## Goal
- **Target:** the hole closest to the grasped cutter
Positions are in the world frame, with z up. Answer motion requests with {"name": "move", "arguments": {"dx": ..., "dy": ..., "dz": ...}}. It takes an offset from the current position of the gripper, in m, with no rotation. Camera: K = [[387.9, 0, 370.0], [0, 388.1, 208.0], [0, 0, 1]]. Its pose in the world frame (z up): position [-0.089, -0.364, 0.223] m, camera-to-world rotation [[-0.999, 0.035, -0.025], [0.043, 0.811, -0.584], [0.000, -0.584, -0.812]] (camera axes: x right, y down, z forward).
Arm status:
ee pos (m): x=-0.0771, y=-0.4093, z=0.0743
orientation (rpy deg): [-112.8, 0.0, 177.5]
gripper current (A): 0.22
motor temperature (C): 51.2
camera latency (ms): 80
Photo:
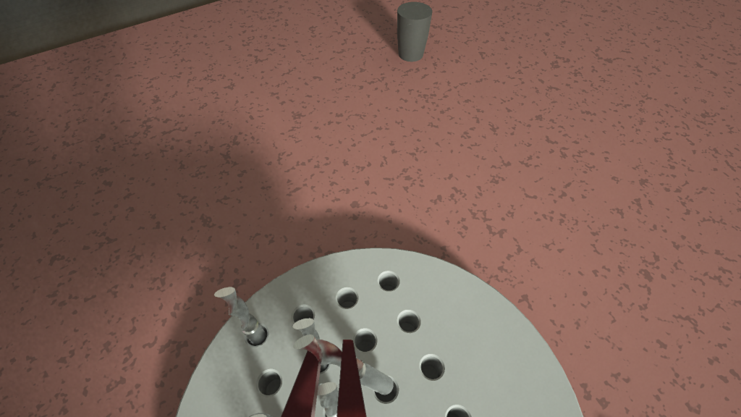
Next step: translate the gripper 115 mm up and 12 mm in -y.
{"name": "move", "arguments": {"dx": 0.0000, "dy": -0.0120, "dz": 0.1150}}
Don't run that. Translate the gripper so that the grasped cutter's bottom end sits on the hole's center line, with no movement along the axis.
{"name": "move", "arguments": {"dx": -0.0001, "dy": 0.0007, "dz": 0.0000}}
